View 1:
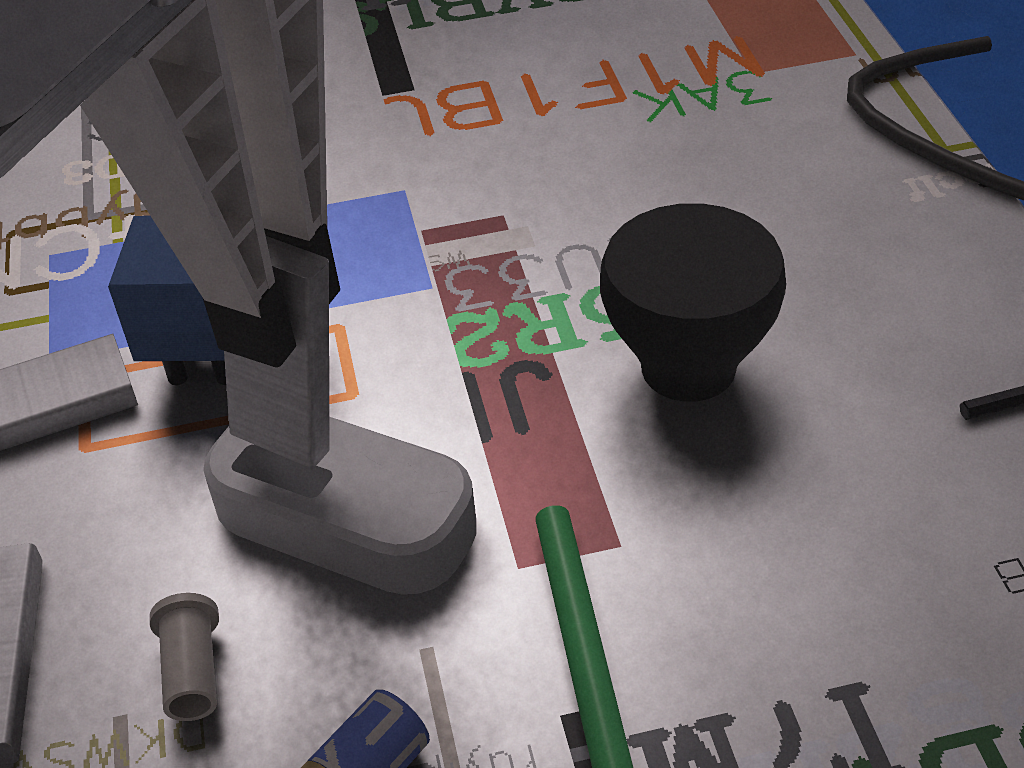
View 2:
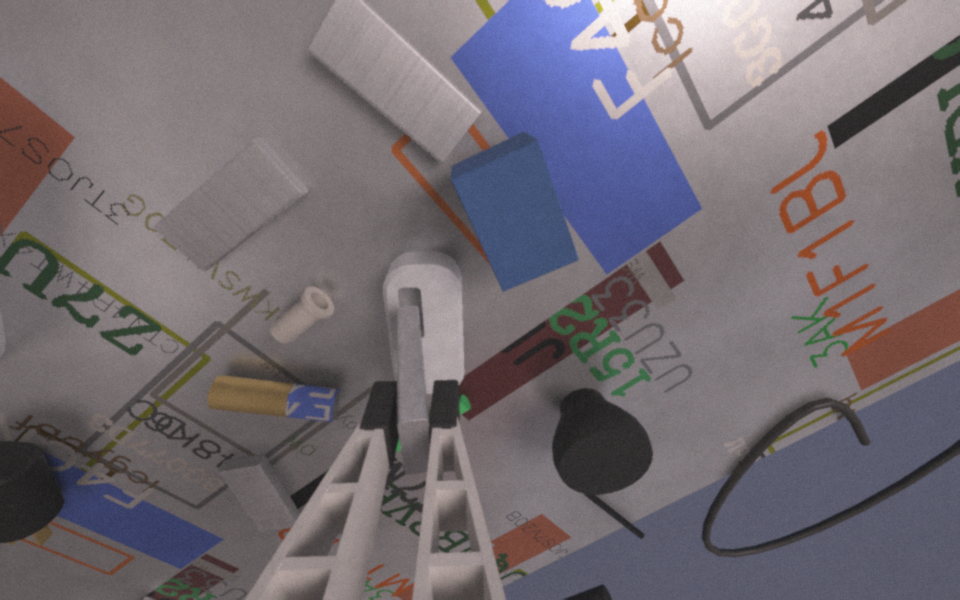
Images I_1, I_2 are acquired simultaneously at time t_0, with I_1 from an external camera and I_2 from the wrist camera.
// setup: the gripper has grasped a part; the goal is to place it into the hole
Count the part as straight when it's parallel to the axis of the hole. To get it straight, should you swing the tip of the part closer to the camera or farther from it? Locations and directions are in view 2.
farther
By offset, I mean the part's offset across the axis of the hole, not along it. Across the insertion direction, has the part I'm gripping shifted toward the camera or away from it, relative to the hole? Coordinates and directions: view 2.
It has shifted away from the camera.
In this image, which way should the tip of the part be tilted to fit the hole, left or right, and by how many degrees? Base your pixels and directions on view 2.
Right, 8.0 degrees
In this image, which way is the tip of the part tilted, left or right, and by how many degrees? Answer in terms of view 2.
Left, 8.0 degrees
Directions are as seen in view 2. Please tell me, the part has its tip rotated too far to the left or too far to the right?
Too far to the left.
